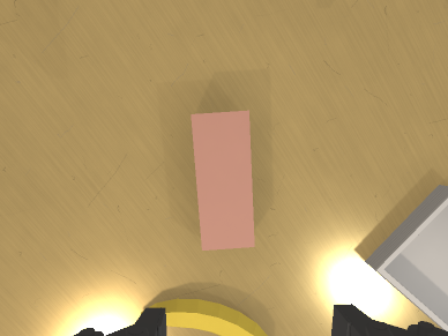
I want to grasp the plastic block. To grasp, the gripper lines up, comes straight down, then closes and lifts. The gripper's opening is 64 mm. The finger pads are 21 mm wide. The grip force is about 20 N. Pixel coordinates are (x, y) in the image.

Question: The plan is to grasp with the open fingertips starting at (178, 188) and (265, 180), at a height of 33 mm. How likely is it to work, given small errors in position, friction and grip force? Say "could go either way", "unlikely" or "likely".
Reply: could go either way
